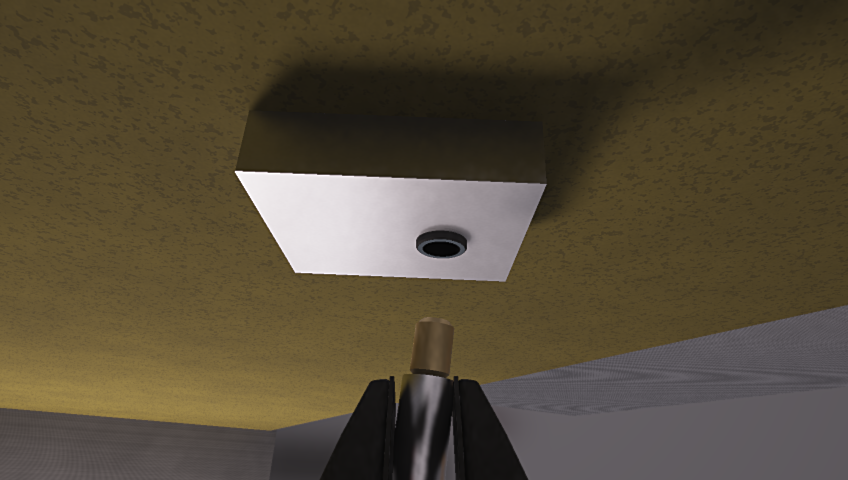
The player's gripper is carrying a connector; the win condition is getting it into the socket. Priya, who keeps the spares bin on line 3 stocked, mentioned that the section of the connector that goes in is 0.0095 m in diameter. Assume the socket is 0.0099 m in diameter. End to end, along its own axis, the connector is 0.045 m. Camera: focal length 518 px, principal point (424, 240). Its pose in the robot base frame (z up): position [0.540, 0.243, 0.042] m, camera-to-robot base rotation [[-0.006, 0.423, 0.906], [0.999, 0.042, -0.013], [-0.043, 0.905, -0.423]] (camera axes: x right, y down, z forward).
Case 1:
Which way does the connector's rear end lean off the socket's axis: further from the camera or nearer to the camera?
further

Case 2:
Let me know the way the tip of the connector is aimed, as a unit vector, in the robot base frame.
[-0.05, 0.08, -1.00]

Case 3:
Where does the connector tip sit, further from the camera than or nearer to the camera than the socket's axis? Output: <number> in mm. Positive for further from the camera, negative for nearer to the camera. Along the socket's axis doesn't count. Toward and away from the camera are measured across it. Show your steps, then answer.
Tip at (435, 320), socket at (441, 249)
Gap along the axis ≈ 19.2 mm
Pushed straight in, it lands at (438, 249)
Its miss has a component of 0.7 px further from the camera
Scale that way ≈ 1.56 px/mm
Offset = 0.7 / 1.56 = 0.4 mm
Answer: 0.4

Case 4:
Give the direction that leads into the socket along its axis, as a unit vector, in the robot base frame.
[0.00, 0.00, -1.00]

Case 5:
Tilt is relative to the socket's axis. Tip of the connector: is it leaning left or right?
Right.

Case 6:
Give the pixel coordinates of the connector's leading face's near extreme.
(435, 317)

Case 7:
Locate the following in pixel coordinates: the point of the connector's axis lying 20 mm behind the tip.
(425, 405)

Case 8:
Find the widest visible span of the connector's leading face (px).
27

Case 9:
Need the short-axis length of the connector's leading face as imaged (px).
6

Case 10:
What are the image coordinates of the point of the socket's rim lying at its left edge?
(422, 248)

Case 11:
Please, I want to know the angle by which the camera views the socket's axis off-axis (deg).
66

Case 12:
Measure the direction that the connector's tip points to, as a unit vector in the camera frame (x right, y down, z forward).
[0.13, -0.92, 0.37]

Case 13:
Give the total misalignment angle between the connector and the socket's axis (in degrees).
6
